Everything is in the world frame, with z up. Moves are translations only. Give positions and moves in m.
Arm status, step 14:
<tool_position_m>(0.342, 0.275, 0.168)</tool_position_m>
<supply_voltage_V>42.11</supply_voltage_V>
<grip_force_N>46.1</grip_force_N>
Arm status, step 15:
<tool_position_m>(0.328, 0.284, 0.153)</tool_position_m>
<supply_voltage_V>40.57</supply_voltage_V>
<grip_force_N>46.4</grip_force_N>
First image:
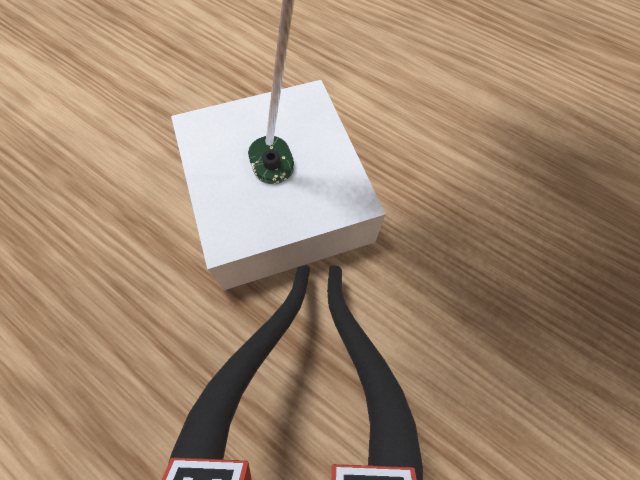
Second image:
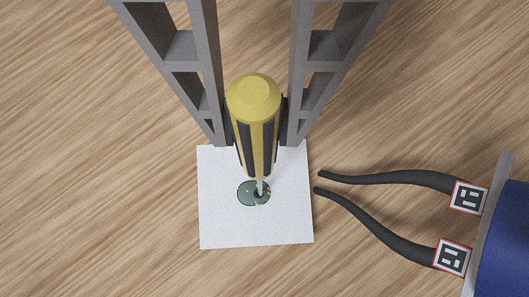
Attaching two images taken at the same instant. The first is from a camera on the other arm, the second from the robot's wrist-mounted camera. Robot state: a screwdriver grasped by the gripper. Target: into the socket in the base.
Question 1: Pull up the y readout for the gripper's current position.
0.284
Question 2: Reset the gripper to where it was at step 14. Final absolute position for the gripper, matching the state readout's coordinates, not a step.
(0.342, 0.275, 0.168)
